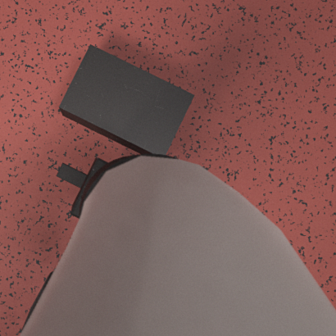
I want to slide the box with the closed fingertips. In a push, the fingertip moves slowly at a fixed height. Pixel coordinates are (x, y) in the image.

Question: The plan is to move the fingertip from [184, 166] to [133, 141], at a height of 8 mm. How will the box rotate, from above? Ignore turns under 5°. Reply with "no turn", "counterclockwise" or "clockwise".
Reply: clockwise

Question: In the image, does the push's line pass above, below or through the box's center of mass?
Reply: Below it

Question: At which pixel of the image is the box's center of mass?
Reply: [122, 106]

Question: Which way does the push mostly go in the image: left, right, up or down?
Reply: left
